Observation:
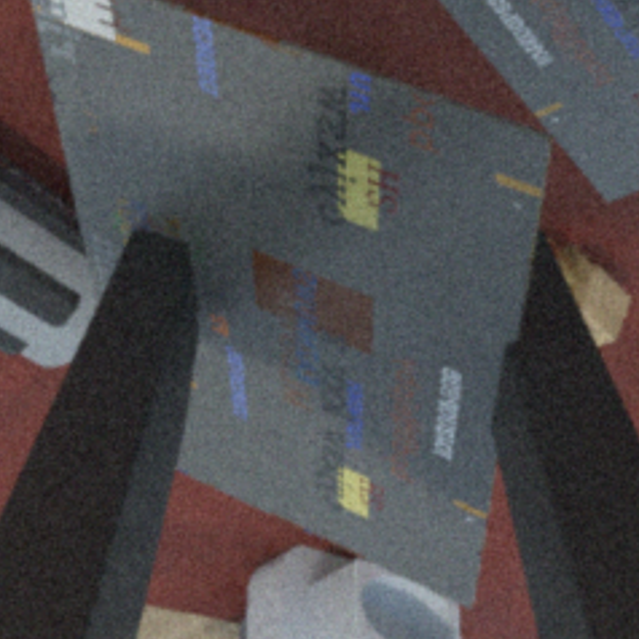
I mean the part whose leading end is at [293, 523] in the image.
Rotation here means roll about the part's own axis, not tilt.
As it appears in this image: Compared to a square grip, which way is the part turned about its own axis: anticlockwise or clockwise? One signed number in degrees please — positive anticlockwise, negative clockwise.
-28.0
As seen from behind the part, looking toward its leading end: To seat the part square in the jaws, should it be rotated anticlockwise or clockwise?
anticlockwise
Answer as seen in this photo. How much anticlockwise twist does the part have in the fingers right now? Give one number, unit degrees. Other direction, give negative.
-28.0
